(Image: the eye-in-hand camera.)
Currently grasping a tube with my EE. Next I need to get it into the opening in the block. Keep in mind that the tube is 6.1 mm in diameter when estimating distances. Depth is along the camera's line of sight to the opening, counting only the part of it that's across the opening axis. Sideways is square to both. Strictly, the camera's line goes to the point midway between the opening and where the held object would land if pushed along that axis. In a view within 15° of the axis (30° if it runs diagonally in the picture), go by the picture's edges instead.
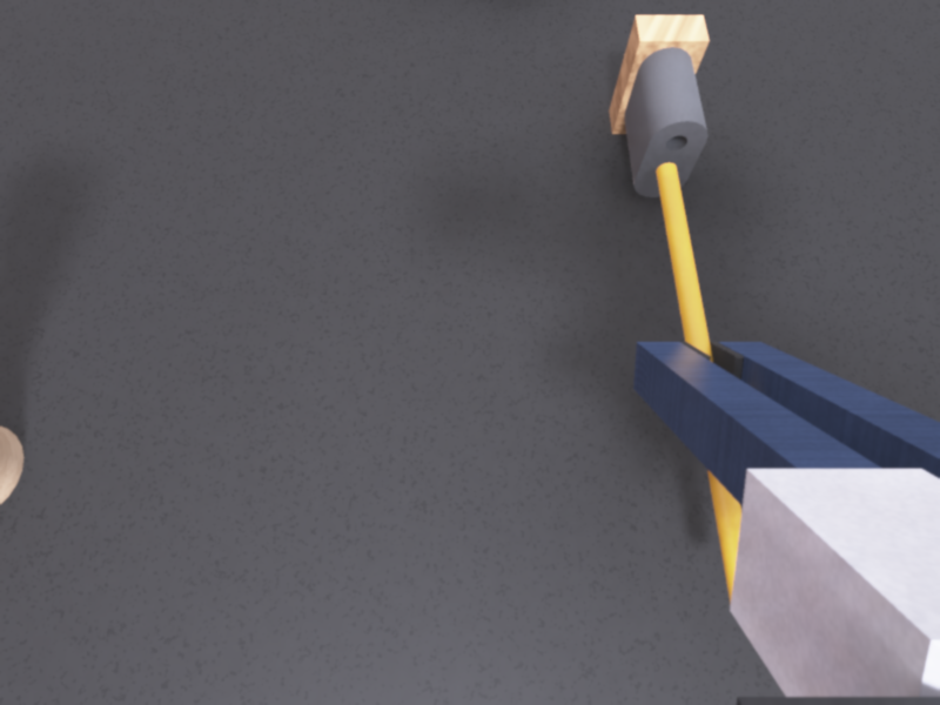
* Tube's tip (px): (666, 169)
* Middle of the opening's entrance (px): (676, 143)
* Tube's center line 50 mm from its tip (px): (691, 308)
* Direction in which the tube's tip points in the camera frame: [-0.01, -0.91, 0.40]
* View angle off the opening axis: 49.2°
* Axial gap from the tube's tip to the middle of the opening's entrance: 9 mm
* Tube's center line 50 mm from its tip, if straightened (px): (690, 309)
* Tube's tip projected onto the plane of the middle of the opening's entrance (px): (662, 147)
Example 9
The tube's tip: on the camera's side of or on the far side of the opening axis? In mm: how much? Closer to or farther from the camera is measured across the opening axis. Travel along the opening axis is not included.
0 mm
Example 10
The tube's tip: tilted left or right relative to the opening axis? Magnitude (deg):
Left, 0.3°
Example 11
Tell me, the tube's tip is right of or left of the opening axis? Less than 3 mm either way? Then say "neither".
Left
